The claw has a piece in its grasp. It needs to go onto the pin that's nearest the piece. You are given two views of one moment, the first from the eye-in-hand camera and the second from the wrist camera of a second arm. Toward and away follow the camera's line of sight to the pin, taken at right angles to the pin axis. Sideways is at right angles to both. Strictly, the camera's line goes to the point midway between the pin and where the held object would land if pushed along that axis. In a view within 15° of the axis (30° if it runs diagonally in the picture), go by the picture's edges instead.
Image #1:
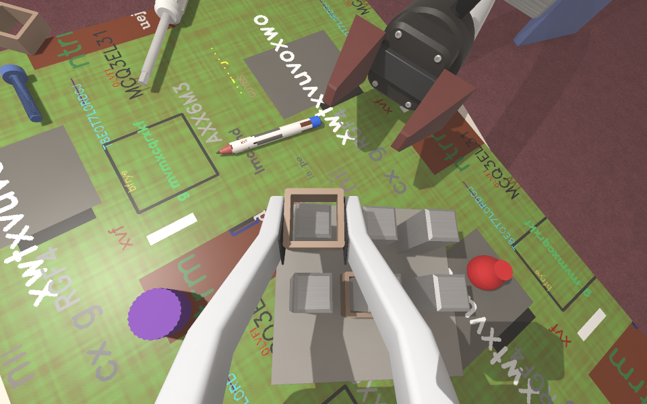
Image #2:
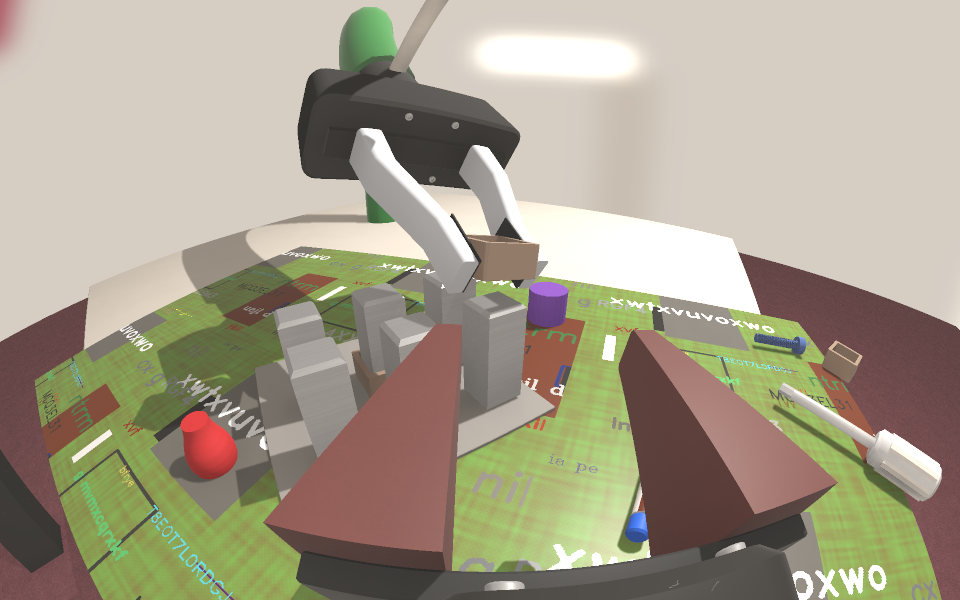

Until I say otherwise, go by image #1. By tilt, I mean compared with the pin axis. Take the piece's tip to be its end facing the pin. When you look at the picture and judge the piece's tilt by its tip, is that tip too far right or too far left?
The tip is too far right.

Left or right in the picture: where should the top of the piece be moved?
Right

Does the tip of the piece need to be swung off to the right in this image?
No.

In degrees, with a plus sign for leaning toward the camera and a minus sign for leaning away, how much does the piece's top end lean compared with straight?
+8°

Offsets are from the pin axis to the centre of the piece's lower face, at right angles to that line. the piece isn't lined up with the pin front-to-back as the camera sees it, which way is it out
forward, toward the camera
